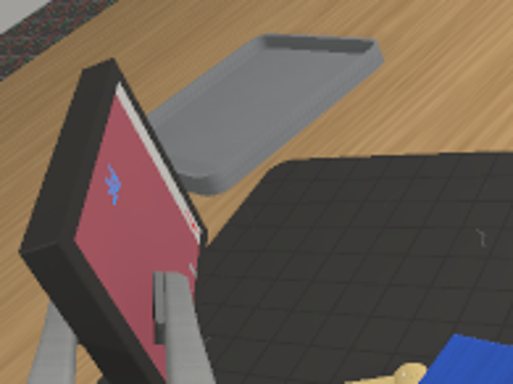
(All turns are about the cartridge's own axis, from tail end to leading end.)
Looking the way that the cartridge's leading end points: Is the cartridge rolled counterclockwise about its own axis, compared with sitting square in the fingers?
yes
